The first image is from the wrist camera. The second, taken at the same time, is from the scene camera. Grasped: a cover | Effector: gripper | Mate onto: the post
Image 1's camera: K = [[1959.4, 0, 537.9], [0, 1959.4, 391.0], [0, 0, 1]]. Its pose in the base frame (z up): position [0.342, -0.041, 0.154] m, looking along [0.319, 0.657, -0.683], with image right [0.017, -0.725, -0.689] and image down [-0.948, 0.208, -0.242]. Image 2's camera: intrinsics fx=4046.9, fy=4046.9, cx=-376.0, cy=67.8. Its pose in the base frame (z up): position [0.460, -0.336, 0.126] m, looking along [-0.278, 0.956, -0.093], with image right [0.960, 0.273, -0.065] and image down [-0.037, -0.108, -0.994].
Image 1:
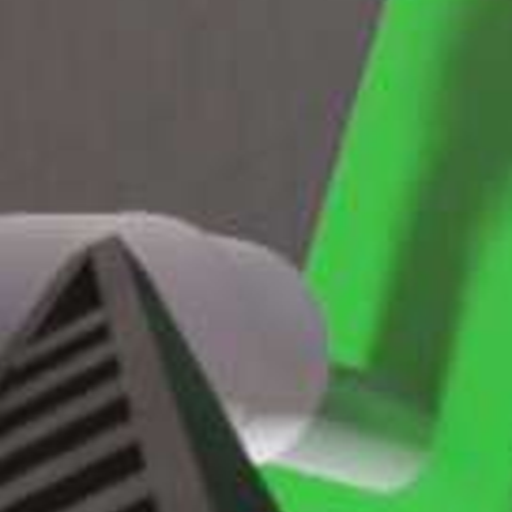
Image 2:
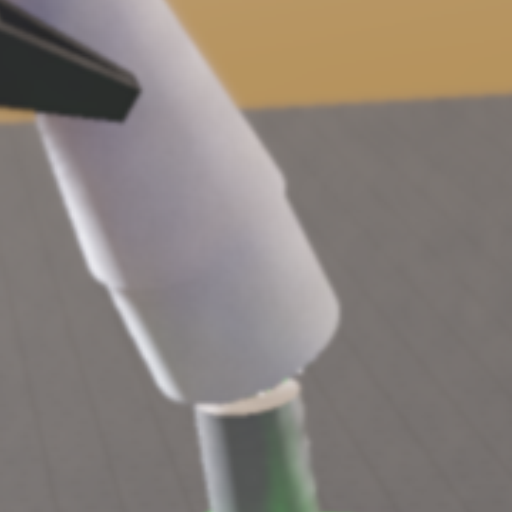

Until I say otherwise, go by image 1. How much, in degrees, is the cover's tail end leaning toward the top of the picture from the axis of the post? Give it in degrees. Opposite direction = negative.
-6
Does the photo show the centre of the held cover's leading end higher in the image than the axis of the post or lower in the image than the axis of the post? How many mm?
2.8 mm higher
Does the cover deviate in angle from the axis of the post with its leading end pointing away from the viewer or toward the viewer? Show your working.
If it were straight, the cover would be seen about 44° from end-on
It's seen about 25° from end-on
Its tail end leans 44 - 25 = 19° toward the viewer, so its leading end points away from the viewer
So: away
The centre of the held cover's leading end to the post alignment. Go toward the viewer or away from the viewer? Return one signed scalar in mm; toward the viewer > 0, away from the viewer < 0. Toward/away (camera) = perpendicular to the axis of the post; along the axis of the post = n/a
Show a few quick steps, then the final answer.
Image 1: leading end at (225, 354), post at (248, 393)
Image 2: leading end at (248, 343), post at (246, 394)
Let g be the gap along the axis, d the offset away from image 1's camera, and s the offset downward in image 1
s ≈ -2.8 mm
In image 1 it looks 3.1 mm out along the axis: 0.69 g + 0.73 d + 0.01 s = 3.1
In image 2 it looks 5.4 mm out along the axis: 0.94 g + 0.29 d + 0.19 s = 5.4
Solving: g = 7.0 mm, d = -2.4 mm
So: -2.4
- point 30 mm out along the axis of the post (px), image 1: (8, 318)
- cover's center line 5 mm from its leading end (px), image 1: (201, 352)
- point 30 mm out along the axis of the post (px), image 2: (206, 135)
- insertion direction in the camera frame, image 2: [0.18, 0.95, 0.25]
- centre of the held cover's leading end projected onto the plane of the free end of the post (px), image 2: (258, 404)
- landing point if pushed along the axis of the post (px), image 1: (275, 371)
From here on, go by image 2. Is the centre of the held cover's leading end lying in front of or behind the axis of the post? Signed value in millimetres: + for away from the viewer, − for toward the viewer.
-3.5
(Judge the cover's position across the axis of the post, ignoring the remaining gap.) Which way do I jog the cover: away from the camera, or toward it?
away
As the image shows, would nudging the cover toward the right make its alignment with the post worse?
Yes
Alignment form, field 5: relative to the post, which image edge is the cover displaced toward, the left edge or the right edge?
Right edge
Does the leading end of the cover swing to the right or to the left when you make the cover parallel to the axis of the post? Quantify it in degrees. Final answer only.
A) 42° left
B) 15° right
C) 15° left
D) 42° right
C
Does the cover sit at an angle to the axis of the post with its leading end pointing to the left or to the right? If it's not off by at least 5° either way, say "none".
right
